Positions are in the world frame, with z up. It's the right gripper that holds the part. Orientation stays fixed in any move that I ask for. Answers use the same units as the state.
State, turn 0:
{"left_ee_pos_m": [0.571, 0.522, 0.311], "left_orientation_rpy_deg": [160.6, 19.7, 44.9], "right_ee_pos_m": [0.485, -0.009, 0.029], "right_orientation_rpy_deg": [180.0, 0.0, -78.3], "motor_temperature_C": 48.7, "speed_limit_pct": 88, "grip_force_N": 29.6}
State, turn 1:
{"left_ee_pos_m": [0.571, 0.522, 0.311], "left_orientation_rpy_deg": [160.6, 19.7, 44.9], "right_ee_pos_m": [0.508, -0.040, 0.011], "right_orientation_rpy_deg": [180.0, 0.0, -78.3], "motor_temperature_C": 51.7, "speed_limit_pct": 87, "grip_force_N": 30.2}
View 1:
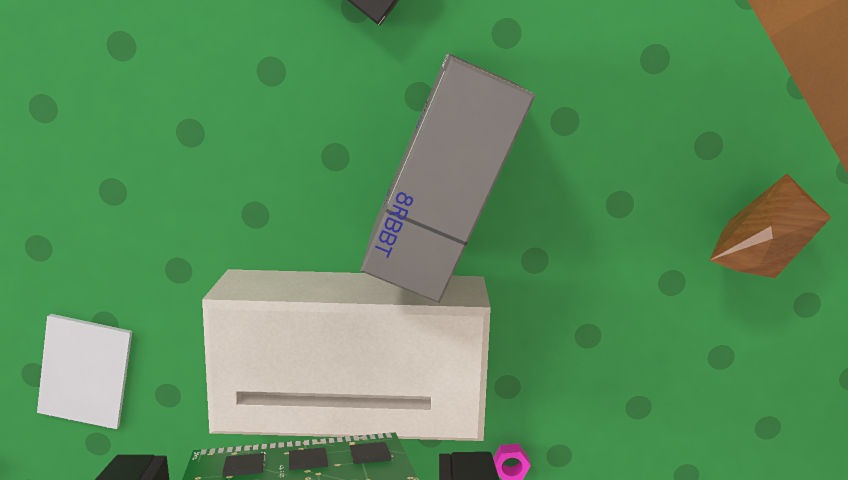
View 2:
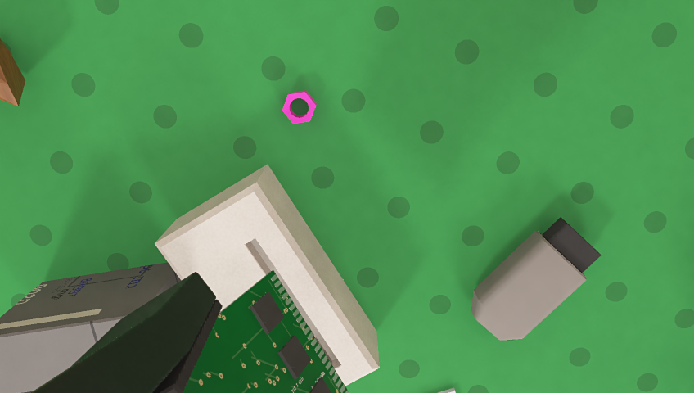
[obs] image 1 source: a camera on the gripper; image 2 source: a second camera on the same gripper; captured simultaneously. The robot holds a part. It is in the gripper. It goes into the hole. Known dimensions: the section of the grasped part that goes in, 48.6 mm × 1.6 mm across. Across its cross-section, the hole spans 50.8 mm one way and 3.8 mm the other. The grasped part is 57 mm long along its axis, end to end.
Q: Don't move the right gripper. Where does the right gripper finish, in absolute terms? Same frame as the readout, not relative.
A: [0.508, -0.040, 0.011]
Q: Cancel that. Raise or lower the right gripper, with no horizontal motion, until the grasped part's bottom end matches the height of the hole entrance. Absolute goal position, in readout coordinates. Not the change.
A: [0.508, -0.040, -0.004]
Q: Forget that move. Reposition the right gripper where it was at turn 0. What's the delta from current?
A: [-0.023, 0.031, 0.018]
